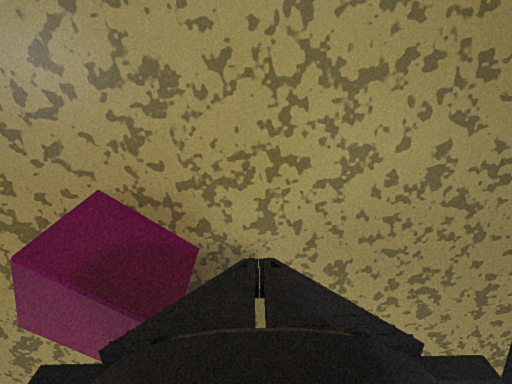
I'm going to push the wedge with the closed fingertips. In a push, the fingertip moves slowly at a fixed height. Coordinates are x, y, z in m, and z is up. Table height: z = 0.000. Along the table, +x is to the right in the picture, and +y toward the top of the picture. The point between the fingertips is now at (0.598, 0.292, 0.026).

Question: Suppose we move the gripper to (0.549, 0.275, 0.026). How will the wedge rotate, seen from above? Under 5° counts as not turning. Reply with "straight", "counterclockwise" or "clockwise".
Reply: straight
